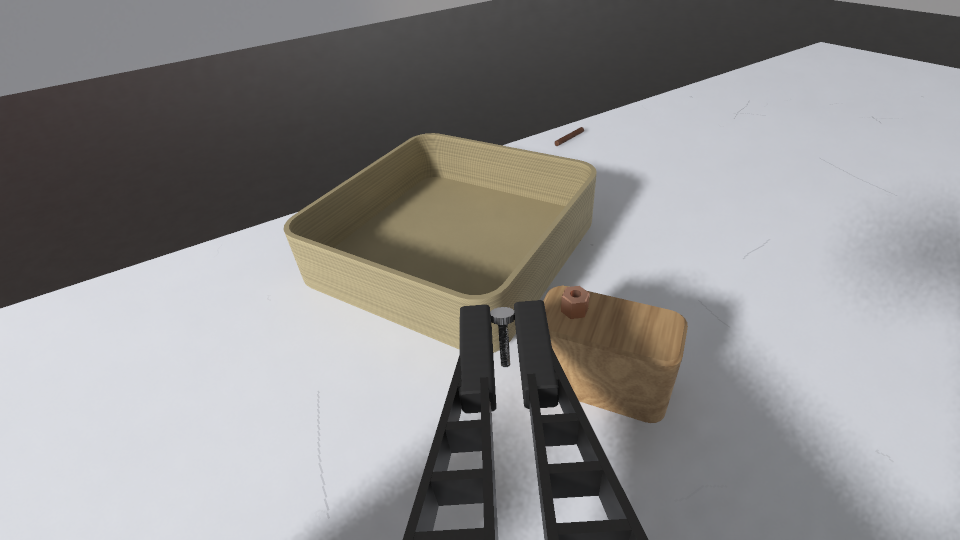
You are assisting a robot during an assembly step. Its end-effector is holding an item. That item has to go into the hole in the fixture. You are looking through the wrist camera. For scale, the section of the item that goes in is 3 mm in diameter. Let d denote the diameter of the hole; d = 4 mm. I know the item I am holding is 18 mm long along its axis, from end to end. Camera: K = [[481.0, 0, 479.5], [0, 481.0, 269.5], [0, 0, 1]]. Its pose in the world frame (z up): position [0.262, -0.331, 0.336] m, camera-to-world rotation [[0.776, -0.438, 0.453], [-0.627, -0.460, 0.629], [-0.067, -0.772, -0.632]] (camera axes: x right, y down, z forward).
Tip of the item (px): (505, 364)
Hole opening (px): (575, 293)
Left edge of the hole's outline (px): (570, 293)
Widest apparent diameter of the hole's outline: 12 px
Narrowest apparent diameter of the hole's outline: 8 px
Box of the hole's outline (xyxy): [570, 289, 581, 297]
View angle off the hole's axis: 48°
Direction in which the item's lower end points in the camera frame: [0.07, 0.93, 0.37]

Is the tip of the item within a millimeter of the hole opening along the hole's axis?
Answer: Yes
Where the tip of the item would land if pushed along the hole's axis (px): (505, 366)
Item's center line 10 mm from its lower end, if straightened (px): (504, 342)

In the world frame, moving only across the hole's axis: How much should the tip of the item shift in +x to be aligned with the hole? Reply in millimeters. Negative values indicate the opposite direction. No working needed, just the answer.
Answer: 39

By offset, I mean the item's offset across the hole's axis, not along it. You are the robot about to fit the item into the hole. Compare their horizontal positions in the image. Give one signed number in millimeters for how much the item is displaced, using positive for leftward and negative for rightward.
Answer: +22 mm

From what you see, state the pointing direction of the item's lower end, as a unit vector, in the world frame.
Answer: [-0.18, -0.24, -0.95]

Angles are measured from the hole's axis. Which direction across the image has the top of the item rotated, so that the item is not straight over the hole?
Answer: Left

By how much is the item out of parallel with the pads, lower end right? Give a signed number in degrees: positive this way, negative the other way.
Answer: -1

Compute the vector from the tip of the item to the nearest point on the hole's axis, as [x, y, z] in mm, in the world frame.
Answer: [39.3, 7.7, 0.0]

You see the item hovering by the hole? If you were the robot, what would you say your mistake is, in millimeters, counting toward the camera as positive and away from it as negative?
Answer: +34 mm

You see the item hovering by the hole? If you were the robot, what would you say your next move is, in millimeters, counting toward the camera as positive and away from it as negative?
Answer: -34 mm

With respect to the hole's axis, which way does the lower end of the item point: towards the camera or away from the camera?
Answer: Towards

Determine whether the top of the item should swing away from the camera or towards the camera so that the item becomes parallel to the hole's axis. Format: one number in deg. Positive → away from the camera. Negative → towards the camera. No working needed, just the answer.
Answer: -18
